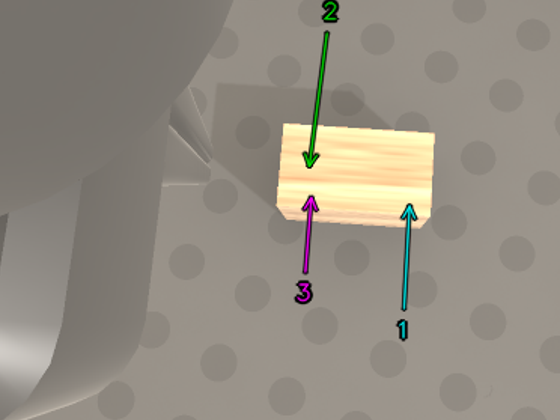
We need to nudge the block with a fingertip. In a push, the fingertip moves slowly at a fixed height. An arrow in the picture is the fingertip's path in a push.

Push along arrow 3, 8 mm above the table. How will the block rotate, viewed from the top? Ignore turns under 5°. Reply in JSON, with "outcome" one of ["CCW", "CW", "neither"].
{"outcome": "CW"}
